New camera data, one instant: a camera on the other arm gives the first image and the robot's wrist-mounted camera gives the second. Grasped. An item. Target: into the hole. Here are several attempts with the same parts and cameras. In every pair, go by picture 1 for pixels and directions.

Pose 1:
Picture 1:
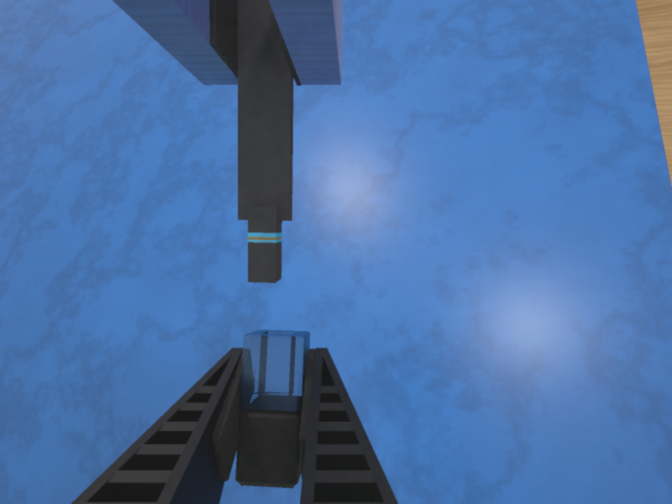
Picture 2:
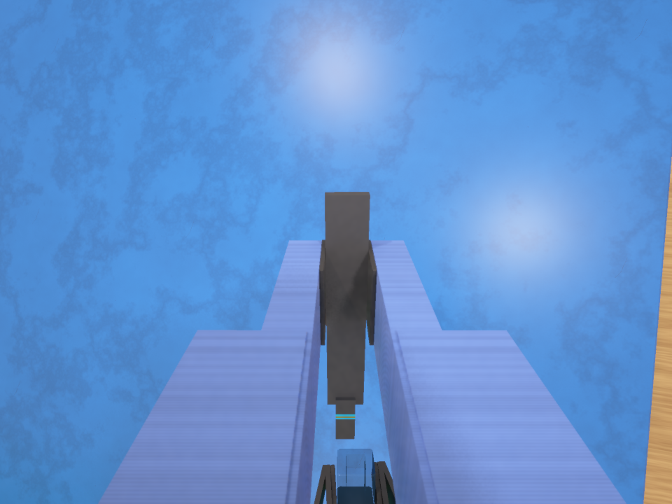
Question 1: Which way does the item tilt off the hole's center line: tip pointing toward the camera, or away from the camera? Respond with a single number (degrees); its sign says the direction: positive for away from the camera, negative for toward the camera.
11
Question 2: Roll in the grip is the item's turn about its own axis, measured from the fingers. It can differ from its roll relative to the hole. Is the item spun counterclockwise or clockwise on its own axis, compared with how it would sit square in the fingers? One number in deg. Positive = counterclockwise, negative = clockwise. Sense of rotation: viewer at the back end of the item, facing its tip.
0
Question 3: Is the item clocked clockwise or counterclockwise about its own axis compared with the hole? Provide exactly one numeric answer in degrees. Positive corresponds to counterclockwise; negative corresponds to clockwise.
0
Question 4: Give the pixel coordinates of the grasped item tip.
(265, 280)
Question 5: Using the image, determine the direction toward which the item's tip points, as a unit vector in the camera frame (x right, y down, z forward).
[-0.02, 1.00, 0.07]

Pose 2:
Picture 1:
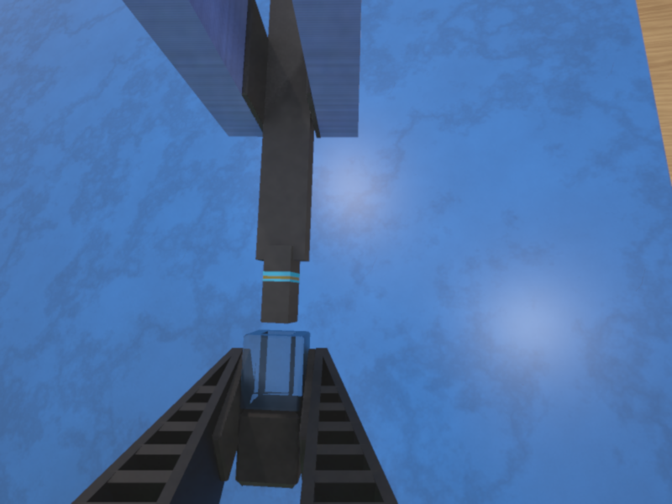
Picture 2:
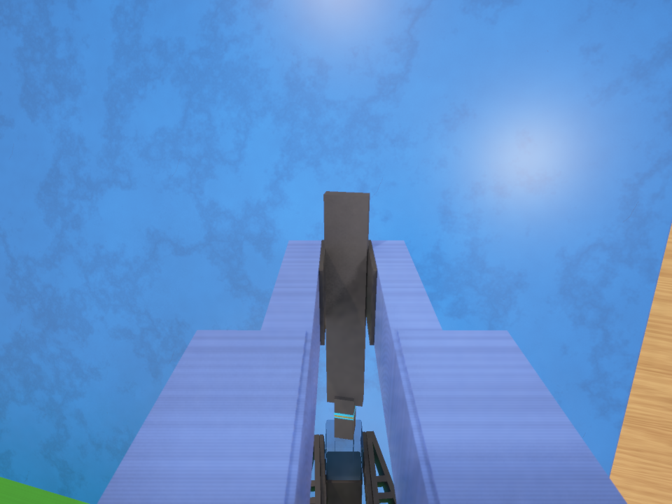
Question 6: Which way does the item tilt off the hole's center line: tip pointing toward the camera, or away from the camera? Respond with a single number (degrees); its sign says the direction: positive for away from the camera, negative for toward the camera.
0
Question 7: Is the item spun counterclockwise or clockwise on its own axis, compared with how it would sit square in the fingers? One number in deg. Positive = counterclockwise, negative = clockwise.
-10
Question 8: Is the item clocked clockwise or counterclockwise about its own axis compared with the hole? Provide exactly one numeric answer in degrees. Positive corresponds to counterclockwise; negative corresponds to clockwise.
-10
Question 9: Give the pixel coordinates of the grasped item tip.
(279, 322)
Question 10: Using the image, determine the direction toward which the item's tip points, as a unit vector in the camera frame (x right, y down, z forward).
[-0.03, 0.99, -0.12]

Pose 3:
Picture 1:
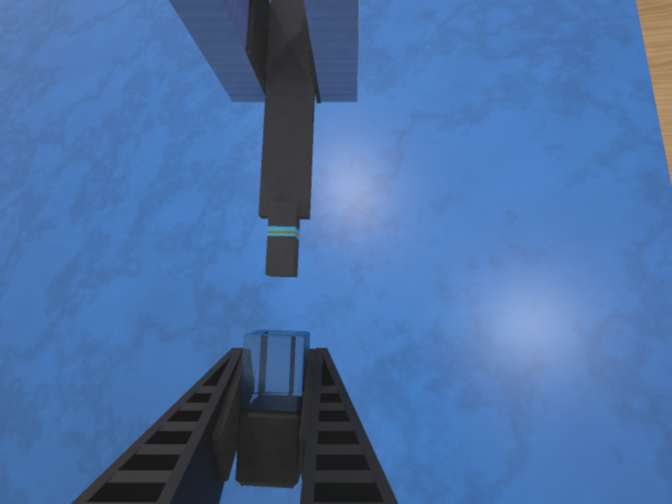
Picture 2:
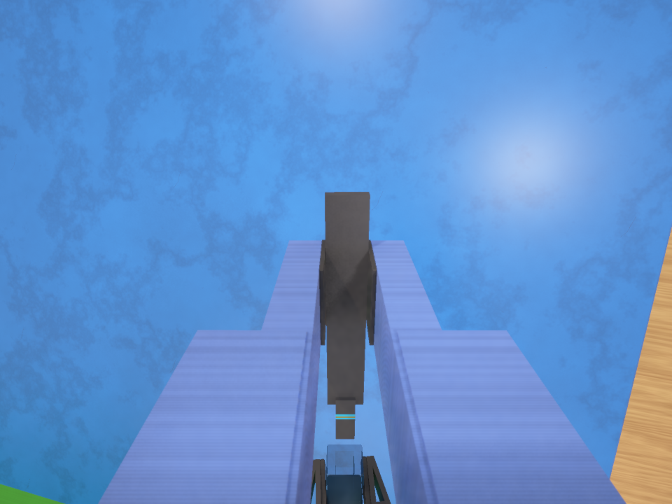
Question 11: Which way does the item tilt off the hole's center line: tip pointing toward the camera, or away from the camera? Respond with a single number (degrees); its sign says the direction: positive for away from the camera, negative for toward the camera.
0
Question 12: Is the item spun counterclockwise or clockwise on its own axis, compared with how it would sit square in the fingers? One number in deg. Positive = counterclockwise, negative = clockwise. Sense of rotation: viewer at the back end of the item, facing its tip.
0
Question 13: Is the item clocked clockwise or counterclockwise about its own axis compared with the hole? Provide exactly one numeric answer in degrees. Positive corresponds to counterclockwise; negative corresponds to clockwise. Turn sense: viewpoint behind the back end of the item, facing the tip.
0
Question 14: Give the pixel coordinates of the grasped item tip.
(281, 276)
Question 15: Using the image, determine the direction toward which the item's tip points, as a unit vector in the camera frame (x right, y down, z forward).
[-0.03, 0.99, -0.12]

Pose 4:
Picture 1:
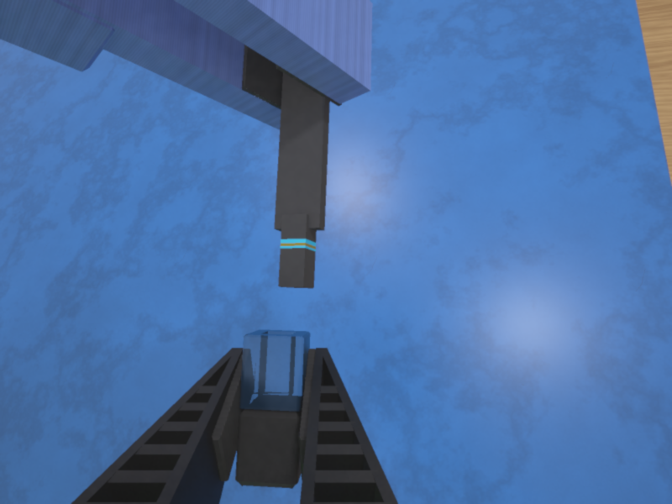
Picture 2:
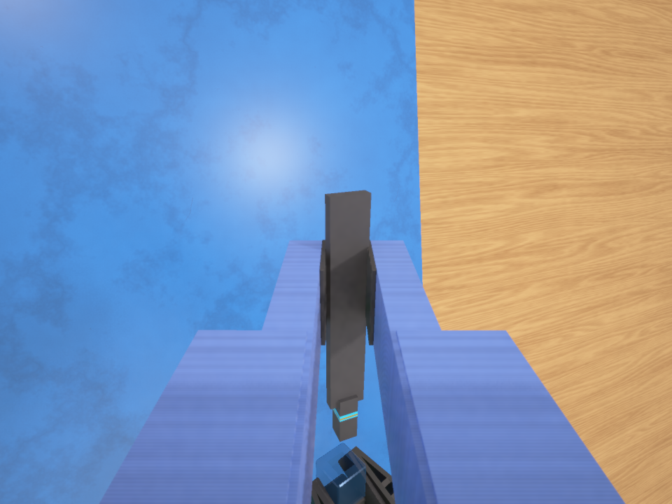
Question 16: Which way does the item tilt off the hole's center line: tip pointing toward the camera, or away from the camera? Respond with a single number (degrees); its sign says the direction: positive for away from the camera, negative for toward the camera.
0
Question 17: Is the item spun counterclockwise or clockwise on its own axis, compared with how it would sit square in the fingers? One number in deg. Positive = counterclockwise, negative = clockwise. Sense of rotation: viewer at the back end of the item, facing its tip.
23
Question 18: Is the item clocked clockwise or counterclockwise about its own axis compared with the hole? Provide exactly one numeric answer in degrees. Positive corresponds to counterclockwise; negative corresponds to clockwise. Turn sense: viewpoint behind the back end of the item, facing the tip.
-16
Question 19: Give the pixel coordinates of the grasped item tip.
(296, 287)
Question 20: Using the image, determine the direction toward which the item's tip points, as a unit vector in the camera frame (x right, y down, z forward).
[-0.04, 0.99, -0.12]
